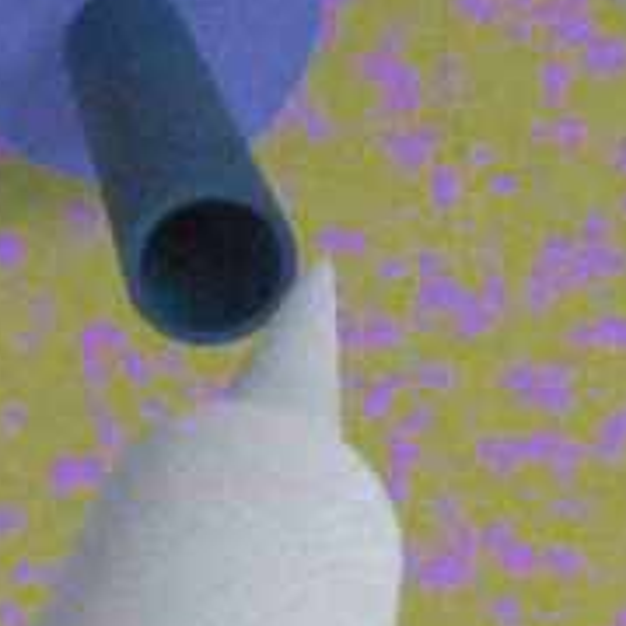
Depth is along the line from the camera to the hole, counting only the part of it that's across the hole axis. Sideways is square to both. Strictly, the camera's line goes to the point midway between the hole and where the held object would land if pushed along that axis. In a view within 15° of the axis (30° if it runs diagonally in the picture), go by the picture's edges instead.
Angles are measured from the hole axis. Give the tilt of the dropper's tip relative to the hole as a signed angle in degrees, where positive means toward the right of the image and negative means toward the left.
+12°
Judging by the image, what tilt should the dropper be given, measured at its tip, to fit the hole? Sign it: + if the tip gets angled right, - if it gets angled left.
-12°
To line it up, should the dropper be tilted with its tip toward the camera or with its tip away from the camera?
Tilt it 10° with its tip toward the camera.
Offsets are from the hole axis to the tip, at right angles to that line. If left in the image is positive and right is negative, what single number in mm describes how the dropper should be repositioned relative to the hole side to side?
+7.8 mm
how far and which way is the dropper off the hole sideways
7.8 mm right
